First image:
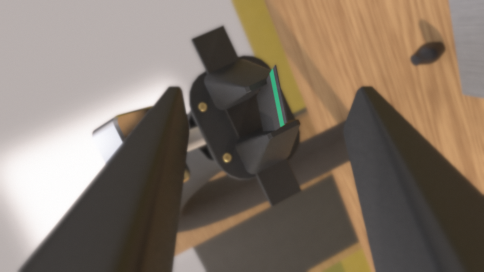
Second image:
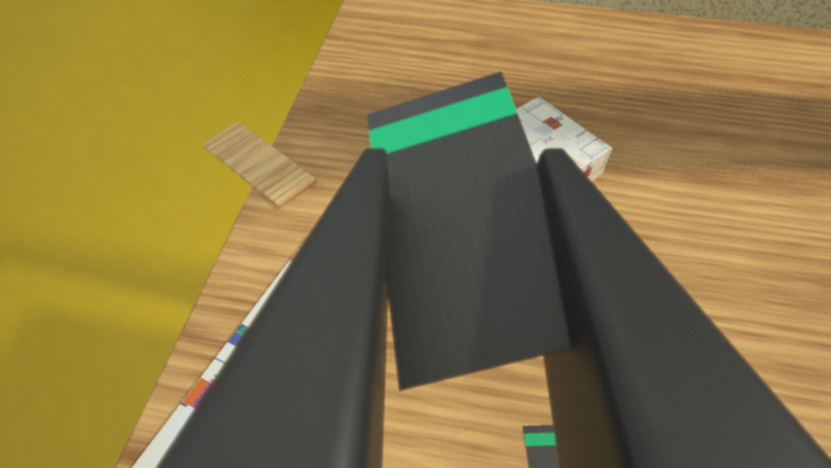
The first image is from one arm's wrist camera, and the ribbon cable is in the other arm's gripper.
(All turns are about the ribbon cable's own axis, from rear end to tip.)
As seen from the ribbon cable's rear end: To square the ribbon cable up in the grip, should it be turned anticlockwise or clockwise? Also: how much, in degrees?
Clockwise, 16°
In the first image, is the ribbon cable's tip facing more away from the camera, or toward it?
Toward
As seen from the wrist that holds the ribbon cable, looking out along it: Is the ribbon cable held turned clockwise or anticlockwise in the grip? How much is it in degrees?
Anticlockwise, 16°
